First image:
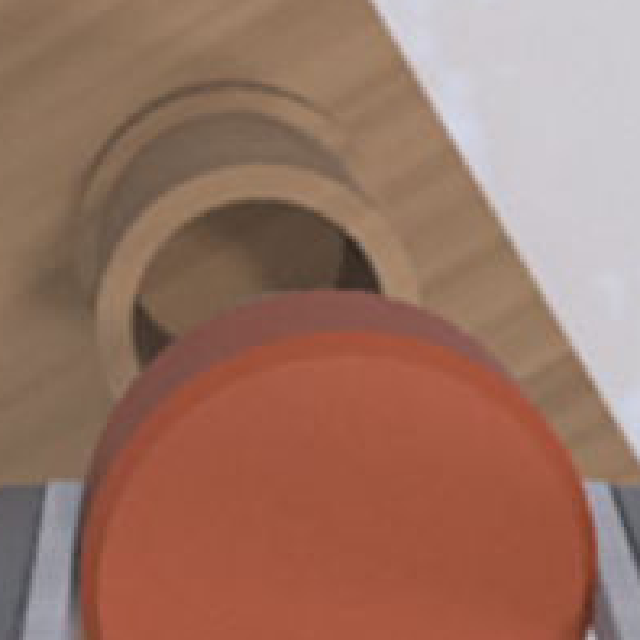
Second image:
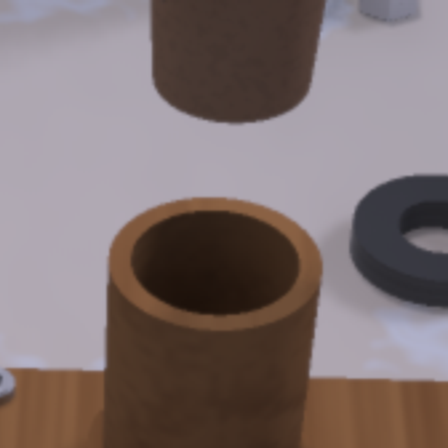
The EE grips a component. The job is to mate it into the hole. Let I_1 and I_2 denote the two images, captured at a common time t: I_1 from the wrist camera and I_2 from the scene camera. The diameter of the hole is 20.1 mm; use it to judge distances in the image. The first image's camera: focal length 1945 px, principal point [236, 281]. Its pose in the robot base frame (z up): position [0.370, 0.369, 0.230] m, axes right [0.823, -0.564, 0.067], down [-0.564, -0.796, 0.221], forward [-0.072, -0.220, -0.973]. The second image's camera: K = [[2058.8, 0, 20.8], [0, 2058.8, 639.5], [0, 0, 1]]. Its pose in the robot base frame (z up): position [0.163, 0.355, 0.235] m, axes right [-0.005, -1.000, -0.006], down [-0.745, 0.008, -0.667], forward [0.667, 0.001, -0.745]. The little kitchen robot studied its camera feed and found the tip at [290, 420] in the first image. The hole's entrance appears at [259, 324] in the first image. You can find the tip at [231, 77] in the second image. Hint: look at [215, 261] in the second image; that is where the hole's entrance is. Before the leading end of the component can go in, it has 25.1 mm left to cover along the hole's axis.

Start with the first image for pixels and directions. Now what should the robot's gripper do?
It's lined up and straight, so push it straight in.
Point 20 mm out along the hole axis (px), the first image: [282, 396]
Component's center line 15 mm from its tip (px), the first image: [313, 495]
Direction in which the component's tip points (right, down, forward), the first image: [-0.06, -0.22, 0.97]
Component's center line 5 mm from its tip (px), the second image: [234, 37]
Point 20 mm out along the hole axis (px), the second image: [226, 117]
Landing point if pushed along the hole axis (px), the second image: [216, 261]
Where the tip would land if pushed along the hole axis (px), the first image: [260, 326]
